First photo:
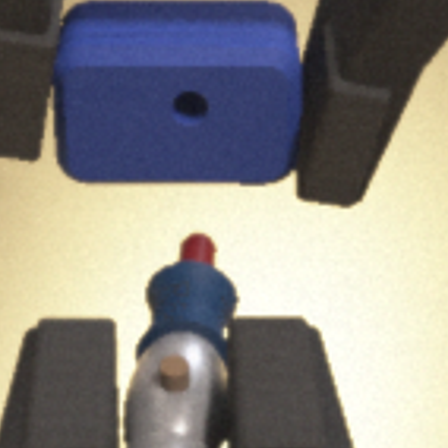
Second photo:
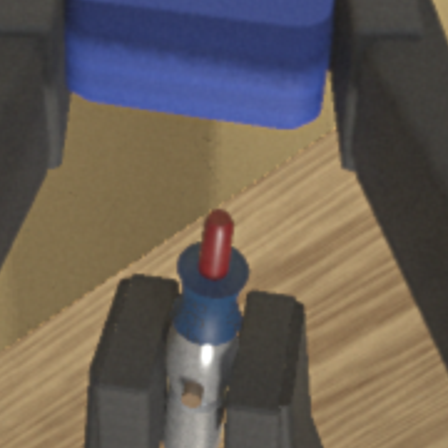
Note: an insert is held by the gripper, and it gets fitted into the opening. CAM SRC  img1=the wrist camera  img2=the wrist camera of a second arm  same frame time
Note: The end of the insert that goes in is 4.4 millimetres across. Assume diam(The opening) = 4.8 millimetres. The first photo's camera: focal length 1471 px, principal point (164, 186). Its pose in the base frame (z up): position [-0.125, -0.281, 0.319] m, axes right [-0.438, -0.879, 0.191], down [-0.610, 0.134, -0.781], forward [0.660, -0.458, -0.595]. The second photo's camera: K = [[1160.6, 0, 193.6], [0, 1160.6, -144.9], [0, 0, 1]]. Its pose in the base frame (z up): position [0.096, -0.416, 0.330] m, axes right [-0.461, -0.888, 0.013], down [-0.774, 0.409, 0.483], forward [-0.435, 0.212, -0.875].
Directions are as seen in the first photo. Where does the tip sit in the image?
(199, 242)

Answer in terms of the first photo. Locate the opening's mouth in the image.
(189, 108)

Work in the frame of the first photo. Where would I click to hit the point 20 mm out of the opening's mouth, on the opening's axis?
(187, 189)

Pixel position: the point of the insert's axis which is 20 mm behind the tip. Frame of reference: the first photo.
(183, 357)

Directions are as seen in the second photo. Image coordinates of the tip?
(219, 217)

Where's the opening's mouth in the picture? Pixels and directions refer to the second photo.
(210, 89)

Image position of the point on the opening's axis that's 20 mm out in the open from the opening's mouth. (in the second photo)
(204, 211)

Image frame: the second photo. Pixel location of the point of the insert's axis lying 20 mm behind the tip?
(206, 315)

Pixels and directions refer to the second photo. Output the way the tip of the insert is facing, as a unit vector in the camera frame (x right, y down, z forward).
[0.09, -0.88, -0.48]

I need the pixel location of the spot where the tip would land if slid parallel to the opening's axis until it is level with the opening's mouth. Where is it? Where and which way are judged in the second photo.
(227, 71)

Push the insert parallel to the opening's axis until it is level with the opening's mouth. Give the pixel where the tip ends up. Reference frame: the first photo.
(201, 138)

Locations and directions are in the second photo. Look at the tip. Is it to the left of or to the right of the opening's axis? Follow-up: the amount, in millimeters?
Right, 2 mm

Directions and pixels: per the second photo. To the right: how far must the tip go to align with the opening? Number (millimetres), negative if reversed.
-2

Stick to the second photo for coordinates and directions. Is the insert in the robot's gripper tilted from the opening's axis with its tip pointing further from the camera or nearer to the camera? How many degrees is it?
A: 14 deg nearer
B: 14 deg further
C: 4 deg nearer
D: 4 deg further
C

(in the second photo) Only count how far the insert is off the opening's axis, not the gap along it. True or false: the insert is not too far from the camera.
False

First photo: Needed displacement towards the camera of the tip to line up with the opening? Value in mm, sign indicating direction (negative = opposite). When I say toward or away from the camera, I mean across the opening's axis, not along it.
+5

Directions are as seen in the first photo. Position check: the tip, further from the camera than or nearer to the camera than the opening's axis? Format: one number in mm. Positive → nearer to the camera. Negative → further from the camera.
-5

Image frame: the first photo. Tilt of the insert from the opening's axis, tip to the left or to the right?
Right

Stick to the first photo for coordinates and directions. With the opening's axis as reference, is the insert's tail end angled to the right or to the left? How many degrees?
Left, 4 deg

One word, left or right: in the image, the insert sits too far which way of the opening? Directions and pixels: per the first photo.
right

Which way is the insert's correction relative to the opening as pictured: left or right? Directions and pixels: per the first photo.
Left
